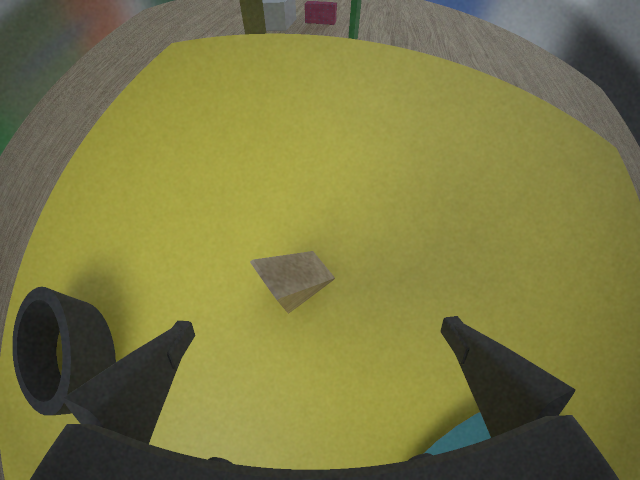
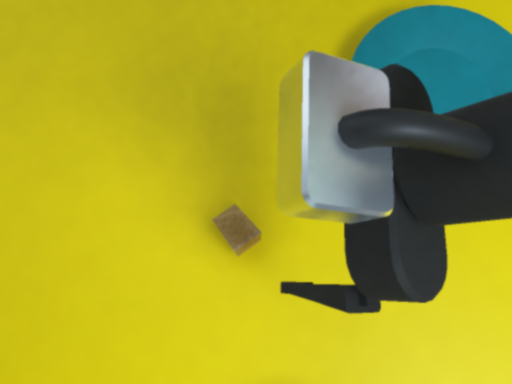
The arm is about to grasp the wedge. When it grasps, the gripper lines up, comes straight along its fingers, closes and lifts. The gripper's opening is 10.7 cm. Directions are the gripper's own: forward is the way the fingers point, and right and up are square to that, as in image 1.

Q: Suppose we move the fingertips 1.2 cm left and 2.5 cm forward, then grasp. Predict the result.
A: It slips out as the fingers close.
